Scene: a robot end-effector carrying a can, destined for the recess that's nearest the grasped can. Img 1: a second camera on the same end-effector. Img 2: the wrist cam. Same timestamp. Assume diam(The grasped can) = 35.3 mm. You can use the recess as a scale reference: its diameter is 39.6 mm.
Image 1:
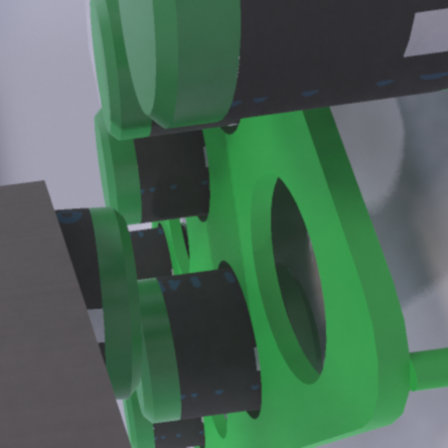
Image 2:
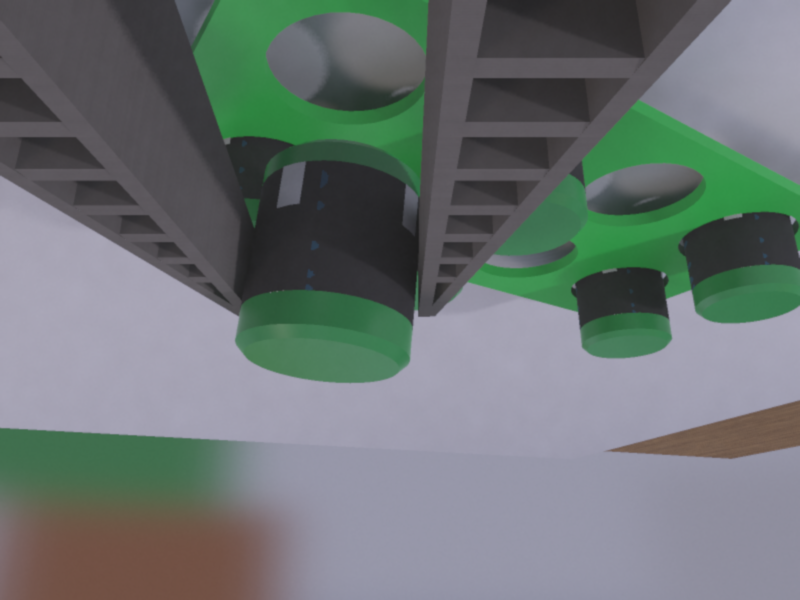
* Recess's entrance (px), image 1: [283, 274]
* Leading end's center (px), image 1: [128, 299]
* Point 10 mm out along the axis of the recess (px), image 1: [230, 281]
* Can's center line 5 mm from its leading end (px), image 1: [101, 300]
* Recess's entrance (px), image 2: [347, 74]
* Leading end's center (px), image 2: [345, 180]
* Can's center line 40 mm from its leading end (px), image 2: [323, 350]
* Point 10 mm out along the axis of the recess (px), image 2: [346, 109]
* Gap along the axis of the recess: 29.6 mm
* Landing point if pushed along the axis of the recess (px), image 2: [349, 73]
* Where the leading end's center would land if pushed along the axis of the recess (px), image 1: [283, 278]
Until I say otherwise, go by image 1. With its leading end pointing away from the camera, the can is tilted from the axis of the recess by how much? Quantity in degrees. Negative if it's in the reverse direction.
3
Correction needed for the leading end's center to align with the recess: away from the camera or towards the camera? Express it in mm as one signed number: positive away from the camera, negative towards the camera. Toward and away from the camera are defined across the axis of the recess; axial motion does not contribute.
0.1
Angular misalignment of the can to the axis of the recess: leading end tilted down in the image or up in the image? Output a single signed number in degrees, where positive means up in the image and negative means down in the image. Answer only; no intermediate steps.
-4
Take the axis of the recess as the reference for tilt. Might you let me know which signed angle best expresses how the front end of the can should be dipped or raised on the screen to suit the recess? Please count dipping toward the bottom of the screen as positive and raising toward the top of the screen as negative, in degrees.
-4°
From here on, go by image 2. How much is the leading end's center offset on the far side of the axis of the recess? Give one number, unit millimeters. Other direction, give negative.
-0.5
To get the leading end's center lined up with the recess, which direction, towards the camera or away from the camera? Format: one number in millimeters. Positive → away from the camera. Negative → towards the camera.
0.5
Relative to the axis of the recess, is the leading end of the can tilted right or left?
Right
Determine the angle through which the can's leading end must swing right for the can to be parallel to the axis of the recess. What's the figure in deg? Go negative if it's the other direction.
-5
